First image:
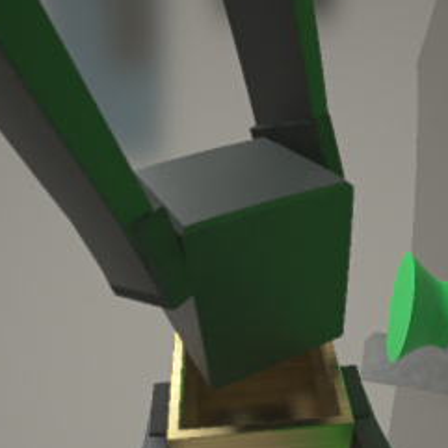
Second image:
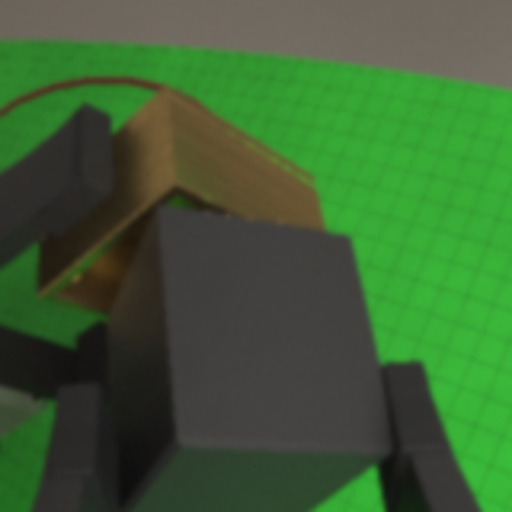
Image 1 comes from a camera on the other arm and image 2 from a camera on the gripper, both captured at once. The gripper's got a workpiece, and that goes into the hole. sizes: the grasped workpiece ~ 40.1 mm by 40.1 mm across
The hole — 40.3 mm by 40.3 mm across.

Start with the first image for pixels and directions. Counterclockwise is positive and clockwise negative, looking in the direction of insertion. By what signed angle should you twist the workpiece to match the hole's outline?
-24°

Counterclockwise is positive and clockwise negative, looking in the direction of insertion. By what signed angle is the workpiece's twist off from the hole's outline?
+24°

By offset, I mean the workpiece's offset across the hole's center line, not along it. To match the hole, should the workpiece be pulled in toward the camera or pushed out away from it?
Pulled in

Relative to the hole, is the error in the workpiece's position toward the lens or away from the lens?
Away from the lens

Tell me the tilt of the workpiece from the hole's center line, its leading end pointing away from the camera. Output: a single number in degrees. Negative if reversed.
0

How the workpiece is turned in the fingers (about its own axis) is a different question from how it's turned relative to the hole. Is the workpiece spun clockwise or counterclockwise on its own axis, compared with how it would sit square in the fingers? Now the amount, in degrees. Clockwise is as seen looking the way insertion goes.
23° clockwise

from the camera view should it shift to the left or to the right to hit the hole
to the right

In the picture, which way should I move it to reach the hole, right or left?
right
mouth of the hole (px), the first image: [254, 363]
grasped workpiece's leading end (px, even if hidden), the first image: [247, 323]
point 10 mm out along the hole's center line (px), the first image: [251, 338]
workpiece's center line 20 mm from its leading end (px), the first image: [241, 267]
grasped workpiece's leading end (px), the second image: [222, 274]
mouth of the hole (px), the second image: [185, 282]
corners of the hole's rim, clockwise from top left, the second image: [59, 295], [177, 199], [312, 270], [191, 344]
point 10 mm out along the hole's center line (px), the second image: [189, 320]
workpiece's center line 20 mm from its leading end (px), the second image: [232, 357]
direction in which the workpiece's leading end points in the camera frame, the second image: [-0.11, -0.89, 0.45]
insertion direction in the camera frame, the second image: [-0.11, -0.89, 0.45]
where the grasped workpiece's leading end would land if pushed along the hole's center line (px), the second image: [219, 254]
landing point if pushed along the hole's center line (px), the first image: [248, 335]

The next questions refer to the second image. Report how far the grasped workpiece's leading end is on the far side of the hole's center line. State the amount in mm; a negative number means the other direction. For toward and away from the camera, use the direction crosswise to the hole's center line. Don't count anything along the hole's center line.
-9

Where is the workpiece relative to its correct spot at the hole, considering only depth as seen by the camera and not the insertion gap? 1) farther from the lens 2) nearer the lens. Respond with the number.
2

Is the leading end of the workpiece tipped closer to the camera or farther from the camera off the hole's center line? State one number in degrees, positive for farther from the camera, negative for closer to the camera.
0
